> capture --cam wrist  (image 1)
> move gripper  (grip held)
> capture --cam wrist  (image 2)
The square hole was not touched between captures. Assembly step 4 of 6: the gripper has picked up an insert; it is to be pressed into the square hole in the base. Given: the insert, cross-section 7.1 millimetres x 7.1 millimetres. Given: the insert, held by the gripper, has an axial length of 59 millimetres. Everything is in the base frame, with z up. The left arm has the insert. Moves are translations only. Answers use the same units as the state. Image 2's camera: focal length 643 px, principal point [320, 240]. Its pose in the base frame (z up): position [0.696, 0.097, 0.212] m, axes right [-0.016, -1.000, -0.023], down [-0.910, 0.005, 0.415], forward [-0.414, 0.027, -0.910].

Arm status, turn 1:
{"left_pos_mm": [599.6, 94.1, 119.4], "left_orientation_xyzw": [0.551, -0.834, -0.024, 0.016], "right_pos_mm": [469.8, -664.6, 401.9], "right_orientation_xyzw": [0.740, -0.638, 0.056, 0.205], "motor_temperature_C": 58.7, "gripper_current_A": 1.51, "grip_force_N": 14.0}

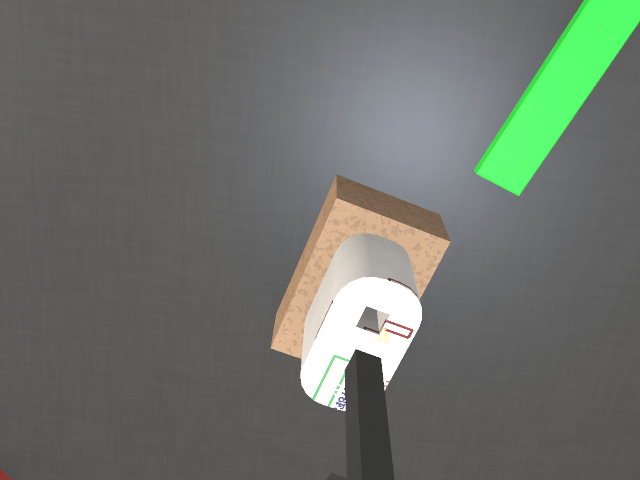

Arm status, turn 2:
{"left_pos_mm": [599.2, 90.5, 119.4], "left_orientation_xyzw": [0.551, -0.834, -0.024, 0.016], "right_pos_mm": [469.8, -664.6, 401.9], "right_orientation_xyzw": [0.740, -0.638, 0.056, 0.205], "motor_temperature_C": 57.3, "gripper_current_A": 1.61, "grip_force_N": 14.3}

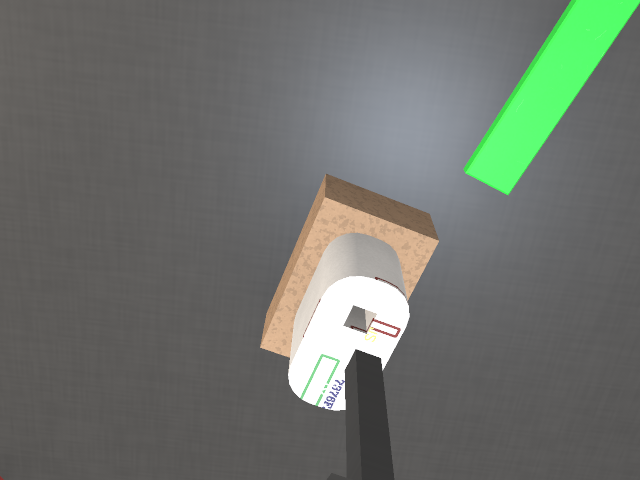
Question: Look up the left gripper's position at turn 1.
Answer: [599.6, 94.1, 119.4]
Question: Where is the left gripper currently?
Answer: [599.2, 90.5, 119.4]
